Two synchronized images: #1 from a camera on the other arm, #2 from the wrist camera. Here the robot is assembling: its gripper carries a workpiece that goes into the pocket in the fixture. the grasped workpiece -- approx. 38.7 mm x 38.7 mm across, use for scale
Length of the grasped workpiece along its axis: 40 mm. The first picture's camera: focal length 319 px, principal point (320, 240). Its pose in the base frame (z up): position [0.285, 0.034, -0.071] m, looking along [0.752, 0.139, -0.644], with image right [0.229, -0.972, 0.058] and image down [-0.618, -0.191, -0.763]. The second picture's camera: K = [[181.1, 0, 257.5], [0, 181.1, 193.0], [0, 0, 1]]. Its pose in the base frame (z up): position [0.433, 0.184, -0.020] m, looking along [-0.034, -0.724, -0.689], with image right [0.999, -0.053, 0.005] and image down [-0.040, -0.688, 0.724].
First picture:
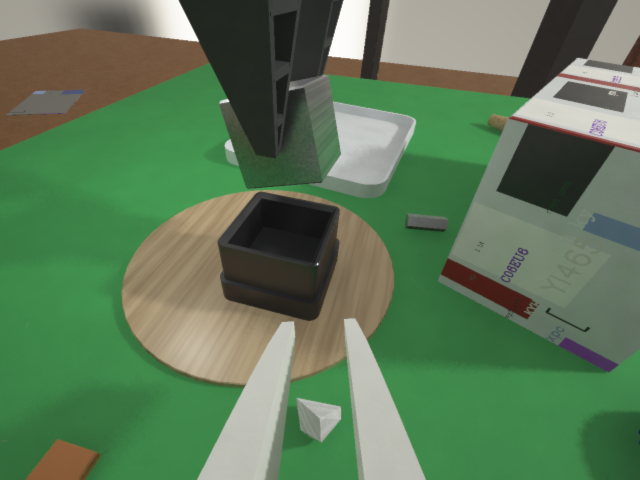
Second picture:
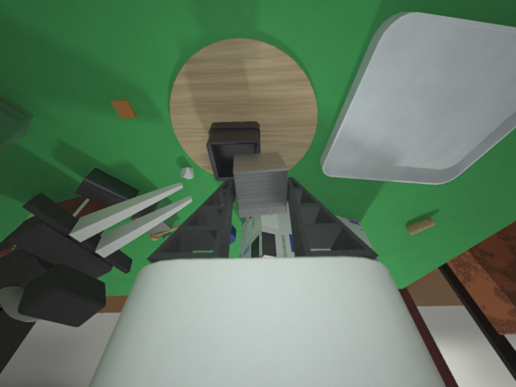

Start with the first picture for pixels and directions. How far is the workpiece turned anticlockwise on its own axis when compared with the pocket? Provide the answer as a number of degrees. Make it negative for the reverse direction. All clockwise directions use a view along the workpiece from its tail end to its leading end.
0

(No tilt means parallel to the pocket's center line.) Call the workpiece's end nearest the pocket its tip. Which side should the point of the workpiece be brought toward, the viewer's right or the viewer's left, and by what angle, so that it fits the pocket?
The viewer's left, 13°

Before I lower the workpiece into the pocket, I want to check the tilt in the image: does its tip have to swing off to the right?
No

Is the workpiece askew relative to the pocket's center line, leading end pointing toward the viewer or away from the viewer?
toward

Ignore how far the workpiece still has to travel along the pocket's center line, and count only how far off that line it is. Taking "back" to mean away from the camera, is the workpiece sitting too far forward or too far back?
too far back

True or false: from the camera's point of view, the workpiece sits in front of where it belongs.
False
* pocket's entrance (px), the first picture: (283, 223)
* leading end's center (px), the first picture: (296, 171)
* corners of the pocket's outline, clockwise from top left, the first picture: (261, 195), (332, 209), (311, 259), (226, 239)
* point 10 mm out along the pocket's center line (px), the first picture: (283, 206)
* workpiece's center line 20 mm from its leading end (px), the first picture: (287, 131)
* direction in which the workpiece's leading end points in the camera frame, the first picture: [0.19, 0.85, 0.49]
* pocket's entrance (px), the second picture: (234, 163)
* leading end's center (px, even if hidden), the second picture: (256, 173)
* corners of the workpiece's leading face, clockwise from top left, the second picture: (234, 155), (276, 152), (276, 189), (238, 192)
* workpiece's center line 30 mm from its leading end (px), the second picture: (260, 188)
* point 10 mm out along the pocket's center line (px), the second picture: (233, 169)
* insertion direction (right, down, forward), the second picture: [-0.01, -0.72, 0.69]
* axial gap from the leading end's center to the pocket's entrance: 17.1 mm
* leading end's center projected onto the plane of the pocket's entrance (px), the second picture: (256, 162)
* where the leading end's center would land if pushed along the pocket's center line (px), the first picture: (296, 199)

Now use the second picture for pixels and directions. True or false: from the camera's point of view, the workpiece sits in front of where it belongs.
True

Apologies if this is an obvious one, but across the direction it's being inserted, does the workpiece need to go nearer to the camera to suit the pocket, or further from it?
further
